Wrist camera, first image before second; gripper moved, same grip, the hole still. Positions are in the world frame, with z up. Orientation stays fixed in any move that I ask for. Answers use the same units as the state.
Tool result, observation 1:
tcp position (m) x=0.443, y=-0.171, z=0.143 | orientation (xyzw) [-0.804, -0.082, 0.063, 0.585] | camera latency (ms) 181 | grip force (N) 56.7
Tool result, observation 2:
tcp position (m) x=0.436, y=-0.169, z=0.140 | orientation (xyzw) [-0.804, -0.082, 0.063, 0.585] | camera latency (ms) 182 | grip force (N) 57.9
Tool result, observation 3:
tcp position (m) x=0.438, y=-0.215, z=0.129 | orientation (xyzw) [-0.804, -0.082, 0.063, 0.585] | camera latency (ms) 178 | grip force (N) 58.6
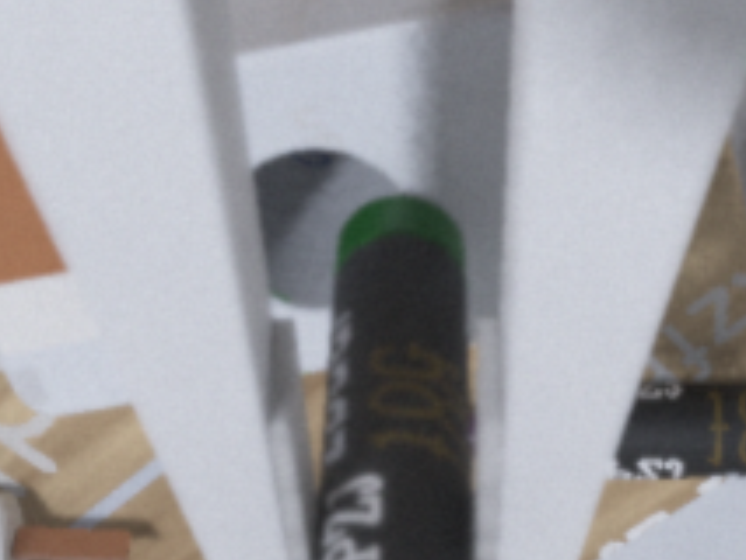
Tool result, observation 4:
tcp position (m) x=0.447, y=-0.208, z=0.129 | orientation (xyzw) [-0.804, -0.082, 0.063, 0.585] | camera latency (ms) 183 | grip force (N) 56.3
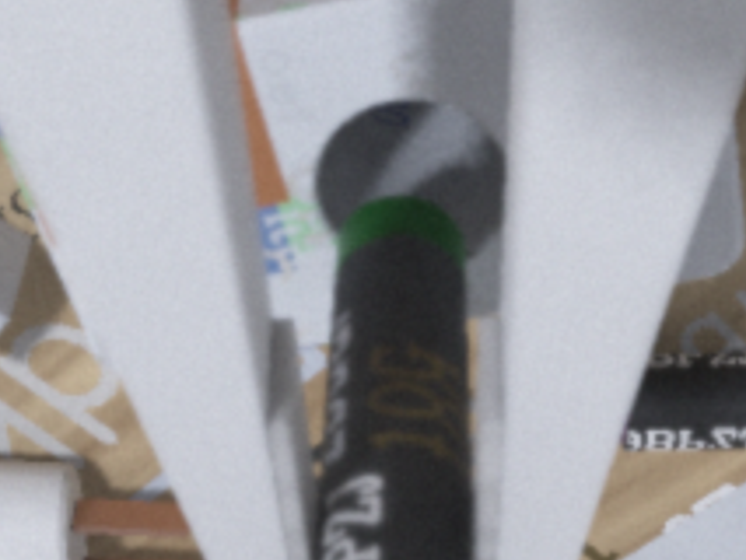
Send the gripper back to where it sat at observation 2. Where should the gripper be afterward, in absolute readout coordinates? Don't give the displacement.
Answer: x=0.436, y=-0.169, z=0.140
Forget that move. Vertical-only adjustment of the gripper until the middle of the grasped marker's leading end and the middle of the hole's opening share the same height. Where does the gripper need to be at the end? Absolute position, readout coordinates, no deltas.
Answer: x=0.447, y=-0.208, z=0.128
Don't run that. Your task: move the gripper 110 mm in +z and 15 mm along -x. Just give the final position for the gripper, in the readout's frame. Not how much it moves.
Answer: x=0.432, y=-0.208, z=0.239
